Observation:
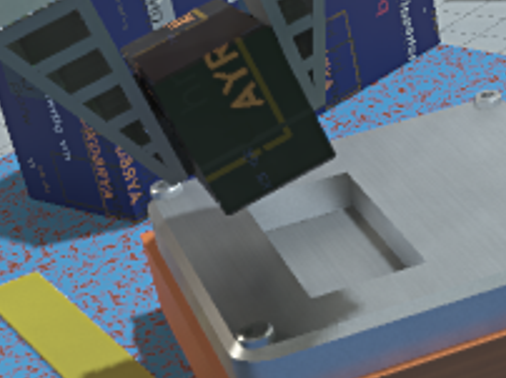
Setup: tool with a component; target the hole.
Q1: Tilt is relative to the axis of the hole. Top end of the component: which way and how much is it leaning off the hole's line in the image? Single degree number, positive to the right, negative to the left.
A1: -15°
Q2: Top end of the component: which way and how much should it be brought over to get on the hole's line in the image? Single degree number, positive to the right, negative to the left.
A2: 15°
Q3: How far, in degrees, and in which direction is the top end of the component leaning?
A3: 15° to the left
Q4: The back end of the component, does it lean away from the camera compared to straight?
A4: Yes
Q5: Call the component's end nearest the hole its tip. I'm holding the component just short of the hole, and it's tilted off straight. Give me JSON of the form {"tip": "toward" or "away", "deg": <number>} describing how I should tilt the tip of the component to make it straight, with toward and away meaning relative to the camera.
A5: {"tip": "away", "deg": 7}
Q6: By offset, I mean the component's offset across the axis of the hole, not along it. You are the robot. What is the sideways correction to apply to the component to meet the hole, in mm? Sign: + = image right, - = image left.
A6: +11.3 mm
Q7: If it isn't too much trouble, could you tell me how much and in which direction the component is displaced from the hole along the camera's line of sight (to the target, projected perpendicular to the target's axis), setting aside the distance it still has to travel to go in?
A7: 2.6 mm toward the camera
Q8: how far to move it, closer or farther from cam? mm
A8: farther, 2.6 mm
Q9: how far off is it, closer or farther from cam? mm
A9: closer, 2.6 mm
